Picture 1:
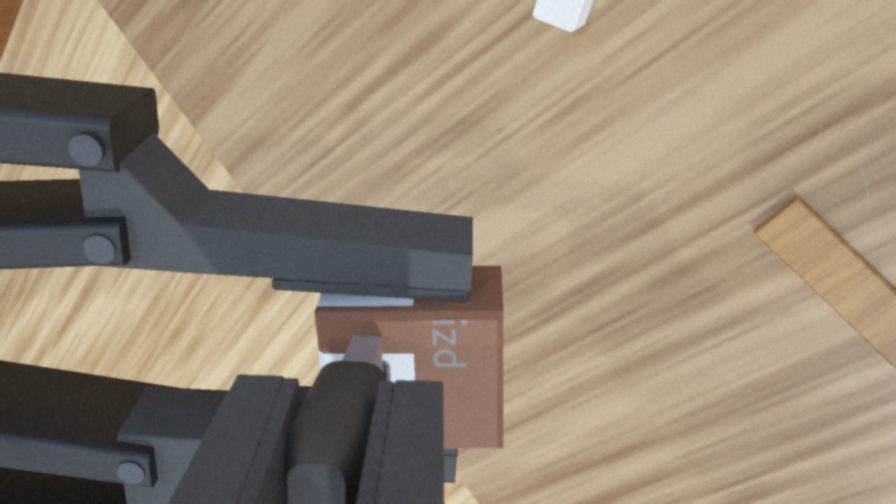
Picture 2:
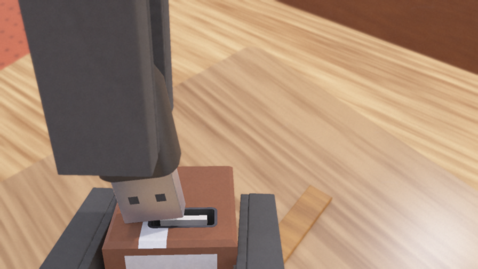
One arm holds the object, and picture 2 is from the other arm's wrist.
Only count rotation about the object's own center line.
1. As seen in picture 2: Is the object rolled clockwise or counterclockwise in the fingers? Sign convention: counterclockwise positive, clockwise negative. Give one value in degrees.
0
